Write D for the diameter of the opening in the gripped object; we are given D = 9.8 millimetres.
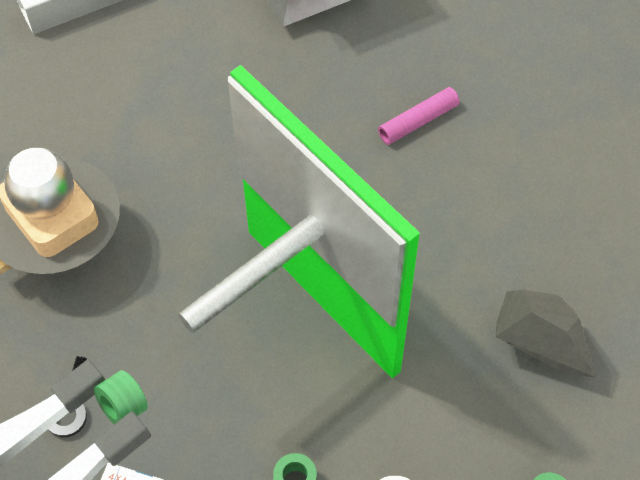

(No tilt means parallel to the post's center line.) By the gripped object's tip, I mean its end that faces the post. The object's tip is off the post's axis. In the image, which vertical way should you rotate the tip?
Up
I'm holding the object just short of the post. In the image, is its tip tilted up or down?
Down
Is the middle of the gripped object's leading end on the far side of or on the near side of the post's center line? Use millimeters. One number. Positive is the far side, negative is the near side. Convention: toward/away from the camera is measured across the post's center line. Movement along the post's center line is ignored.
2.2
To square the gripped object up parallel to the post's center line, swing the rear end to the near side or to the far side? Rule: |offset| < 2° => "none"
Far side
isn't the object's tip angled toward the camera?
no
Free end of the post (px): (185, 323)
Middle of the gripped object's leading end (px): (133, 390)
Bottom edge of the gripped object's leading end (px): (146, 410)
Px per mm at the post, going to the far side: 0.6
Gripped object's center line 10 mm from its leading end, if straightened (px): (110, 408)
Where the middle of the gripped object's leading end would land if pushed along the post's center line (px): (197, 341)
